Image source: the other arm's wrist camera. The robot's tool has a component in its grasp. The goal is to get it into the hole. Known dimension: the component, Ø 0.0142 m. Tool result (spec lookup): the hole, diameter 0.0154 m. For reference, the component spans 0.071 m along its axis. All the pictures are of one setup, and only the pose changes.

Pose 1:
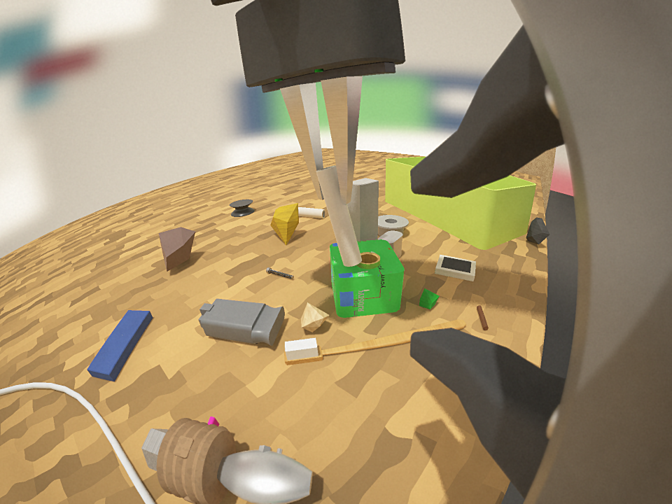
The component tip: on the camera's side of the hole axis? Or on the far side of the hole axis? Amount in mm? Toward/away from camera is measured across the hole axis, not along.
10 mm to the camera's side

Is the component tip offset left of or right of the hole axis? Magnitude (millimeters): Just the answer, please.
12 mm left

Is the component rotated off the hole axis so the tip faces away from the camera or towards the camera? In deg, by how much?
4° towards

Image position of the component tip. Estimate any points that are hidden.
(352, 261)

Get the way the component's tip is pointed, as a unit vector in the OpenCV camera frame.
[0.27, 0.89, 0.37]

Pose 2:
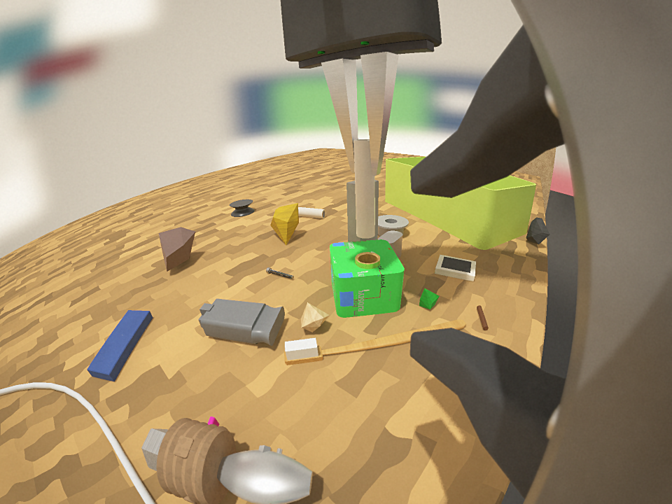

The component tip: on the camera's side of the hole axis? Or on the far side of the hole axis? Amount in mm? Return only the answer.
4 mm to the far side

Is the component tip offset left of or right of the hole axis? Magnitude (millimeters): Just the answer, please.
2 mm left

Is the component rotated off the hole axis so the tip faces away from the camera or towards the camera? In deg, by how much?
0°

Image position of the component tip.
(365, 234)

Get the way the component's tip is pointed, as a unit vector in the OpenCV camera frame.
[0.05, 0.89, 0.45]

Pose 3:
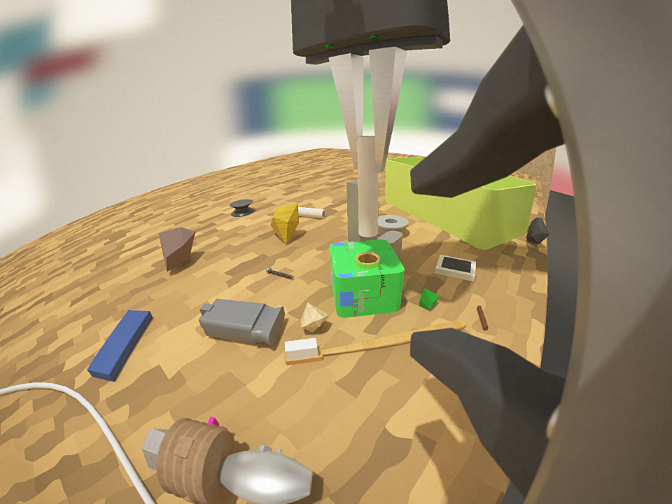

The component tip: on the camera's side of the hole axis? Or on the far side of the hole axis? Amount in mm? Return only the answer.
0 mm

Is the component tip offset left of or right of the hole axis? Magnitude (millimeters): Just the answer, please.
0 mm

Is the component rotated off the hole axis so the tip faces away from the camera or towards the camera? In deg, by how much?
0°

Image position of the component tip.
(368, 233)

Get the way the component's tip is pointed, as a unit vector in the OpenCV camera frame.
[0.04, 0.89, 0.46]

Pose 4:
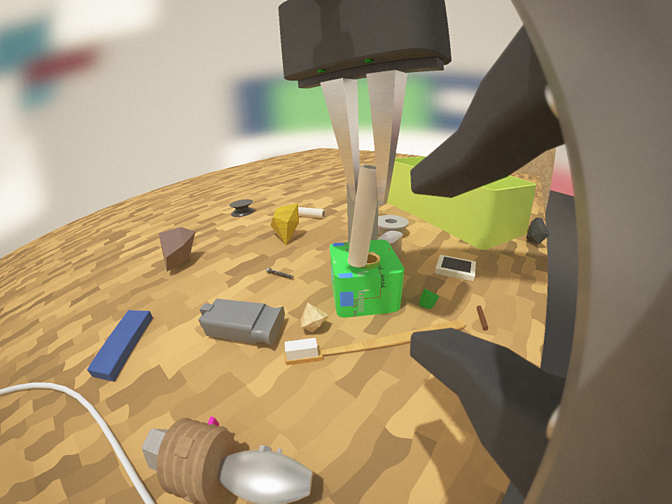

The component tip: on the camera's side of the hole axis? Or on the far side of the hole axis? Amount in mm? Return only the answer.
11 mm to the camera's side

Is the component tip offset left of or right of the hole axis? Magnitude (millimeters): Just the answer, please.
8 mm left

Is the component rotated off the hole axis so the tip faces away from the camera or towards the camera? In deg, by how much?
3° away

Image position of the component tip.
(357, 261)

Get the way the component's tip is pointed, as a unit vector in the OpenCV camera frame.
[-0.09, 0.85, 0.52]

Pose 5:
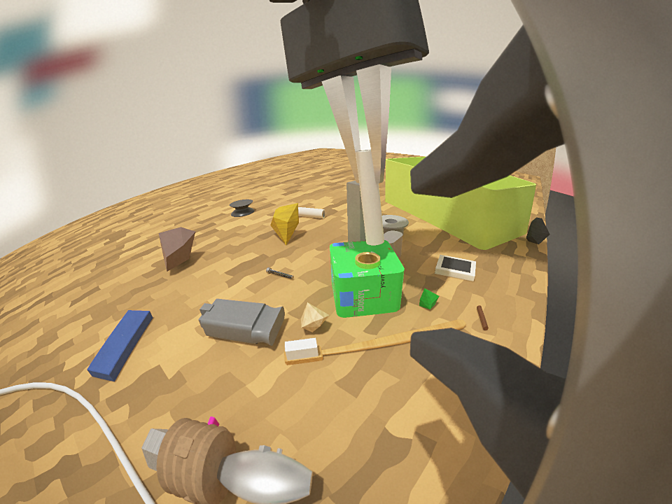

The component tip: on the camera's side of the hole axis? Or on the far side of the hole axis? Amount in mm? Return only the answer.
8 mm to the far side

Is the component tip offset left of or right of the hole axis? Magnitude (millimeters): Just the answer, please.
6 mm right

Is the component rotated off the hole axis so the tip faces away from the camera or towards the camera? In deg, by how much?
4° towards

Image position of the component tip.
(375, 241)

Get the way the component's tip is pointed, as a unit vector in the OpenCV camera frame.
[0.14, 0.91, 0.39]

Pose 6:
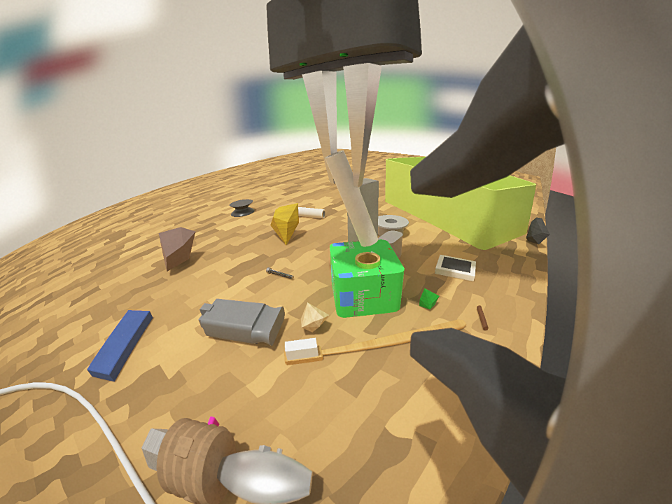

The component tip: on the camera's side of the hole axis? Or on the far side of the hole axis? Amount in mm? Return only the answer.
2 mm to the far side

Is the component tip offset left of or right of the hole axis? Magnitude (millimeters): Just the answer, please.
1 mm right

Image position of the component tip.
(369, 241)

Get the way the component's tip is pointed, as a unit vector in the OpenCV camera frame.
[0.38, 0.83, 0.41]

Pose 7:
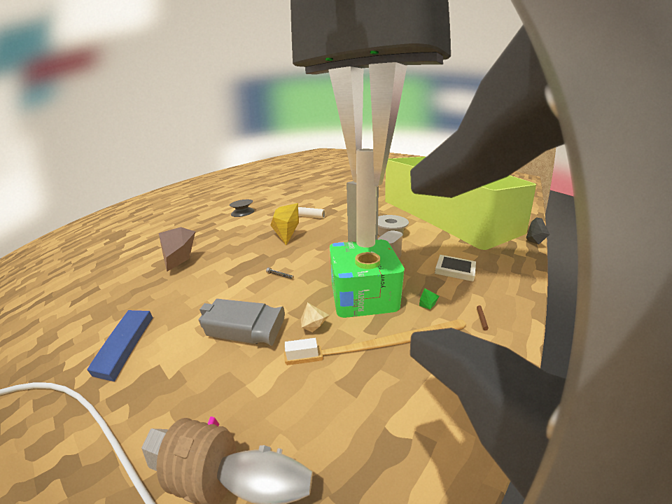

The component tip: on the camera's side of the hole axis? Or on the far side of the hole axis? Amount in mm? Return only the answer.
3 mm to the far side

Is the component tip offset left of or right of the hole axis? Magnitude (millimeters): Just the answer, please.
2 mm left

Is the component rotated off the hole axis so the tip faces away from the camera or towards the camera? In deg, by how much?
2° away

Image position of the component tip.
(365, 243)

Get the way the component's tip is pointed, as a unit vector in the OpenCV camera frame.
[0.03, 0.87, 0.49]

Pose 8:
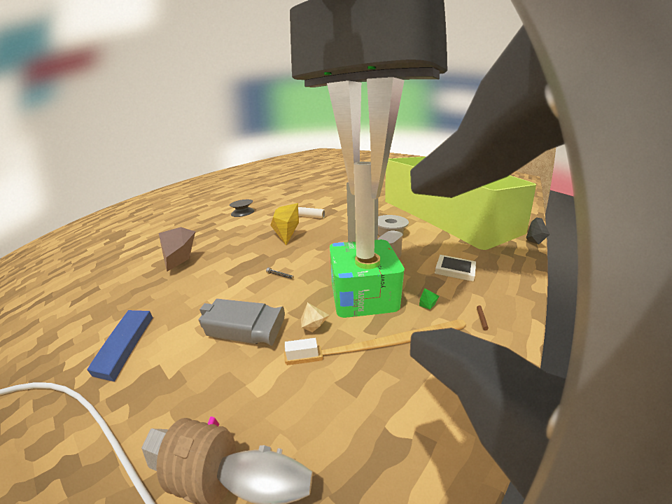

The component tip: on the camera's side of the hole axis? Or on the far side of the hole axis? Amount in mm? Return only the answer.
2 mm to the far side

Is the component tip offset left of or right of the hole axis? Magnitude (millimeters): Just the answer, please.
2 mm left

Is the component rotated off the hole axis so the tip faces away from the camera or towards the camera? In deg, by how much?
0°

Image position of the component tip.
(365, 254)

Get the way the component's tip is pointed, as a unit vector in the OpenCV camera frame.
[0.05, 0.89, 0.45]
